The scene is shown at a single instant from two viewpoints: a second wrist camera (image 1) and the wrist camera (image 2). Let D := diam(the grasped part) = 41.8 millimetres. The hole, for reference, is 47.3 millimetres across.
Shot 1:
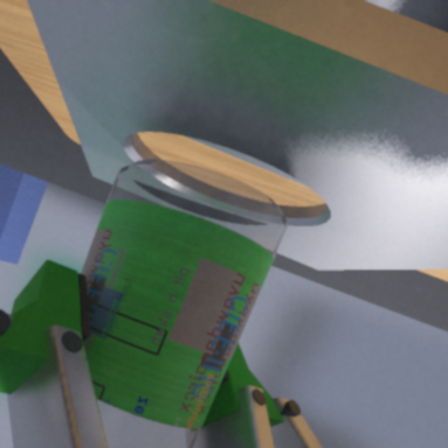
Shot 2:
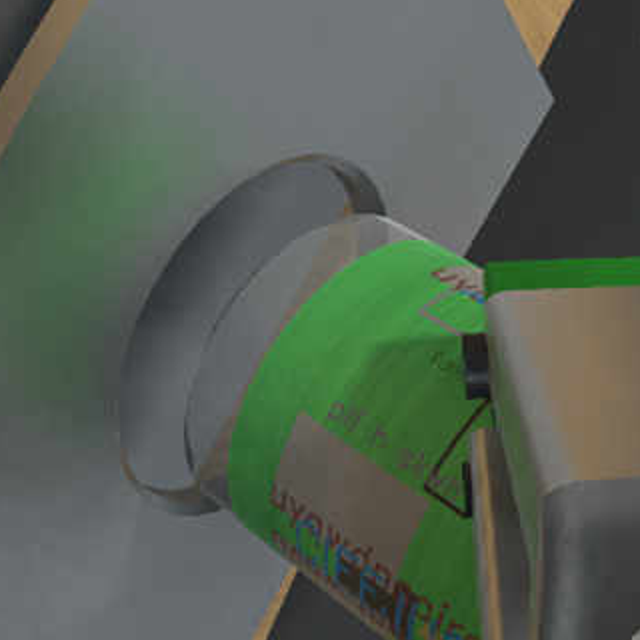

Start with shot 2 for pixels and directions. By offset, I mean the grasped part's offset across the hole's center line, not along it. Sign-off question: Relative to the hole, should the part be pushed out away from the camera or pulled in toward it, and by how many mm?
In toward the camera, 2.9 mm
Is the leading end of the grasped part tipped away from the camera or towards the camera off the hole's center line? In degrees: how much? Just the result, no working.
3° away
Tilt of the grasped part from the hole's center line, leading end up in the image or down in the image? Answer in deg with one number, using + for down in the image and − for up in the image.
-4
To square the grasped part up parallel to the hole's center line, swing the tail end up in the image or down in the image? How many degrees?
4° up
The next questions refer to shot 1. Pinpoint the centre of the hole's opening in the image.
[220, 184]
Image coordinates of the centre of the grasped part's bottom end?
[201, 195]
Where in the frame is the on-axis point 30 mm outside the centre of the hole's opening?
[166, 300]
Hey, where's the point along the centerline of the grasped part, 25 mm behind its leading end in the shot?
[162, 293]
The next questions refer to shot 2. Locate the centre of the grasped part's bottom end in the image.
[301, 359]
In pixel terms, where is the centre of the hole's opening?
[267, 343]
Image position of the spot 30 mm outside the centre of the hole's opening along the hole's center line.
[462, 453]
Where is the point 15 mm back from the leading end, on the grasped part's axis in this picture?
[388, 417]
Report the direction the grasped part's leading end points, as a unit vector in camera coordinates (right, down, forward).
[-0.75, -0.55, 0.37]
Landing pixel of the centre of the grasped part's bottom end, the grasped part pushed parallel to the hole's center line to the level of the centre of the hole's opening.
[279, 346]
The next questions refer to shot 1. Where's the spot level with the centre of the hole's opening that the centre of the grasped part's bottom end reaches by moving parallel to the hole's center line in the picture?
[208, 179]
